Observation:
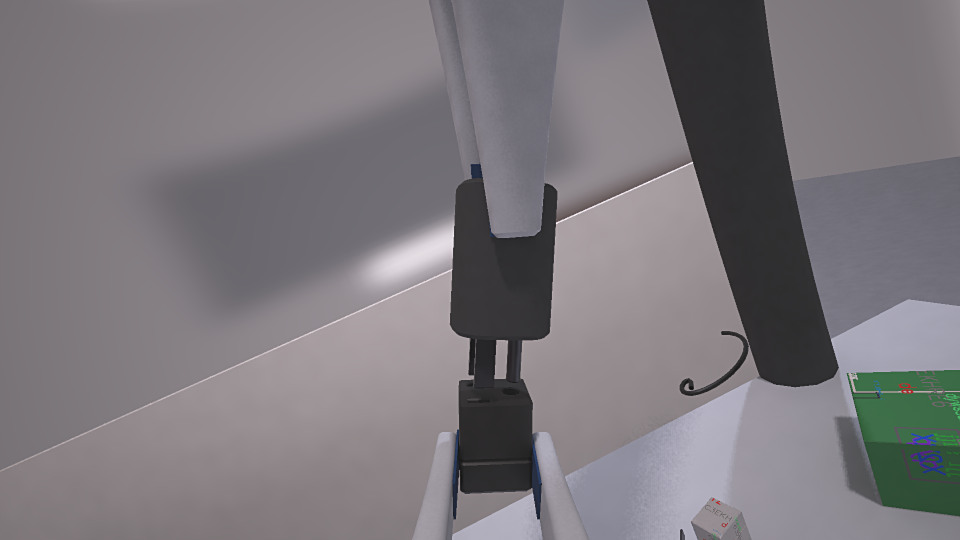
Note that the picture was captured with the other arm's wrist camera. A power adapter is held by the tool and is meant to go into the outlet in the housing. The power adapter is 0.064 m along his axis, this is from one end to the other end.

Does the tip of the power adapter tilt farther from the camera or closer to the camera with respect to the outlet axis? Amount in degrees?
5.0 degrees closer

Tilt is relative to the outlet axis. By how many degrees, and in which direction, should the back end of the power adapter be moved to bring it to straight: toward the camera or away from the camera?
5.0°, toward the camera

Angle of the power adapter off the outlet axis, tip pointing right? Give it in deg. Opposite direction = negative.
-3.1

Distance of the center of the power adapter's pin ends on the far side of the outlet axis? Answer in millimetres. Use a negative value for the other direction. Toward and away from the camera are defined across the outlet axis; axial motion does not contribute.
-2.2

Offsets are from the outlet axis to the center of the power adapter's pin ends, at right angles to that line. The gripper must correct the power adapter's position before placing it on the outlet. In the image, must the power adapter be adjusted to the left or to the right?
To the left

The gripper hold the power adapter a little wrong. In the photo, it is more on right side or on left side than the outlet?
Right side
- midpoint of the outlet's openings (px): (493, 391)
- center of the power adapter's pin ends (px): (495, 381)
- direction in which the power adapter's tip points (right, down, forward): [-0.05, 1.00, 0.03]
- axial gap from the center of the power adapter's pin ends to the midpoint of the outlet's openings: 4.6 mm
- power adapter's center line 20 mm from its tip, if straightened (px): (495, 321)
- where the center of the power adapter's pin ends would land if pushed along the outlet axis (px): (495, 394)
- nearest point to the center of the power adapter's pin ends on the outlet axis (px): (493, 378)
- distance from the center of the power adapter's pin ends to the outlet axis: 2.3 mm
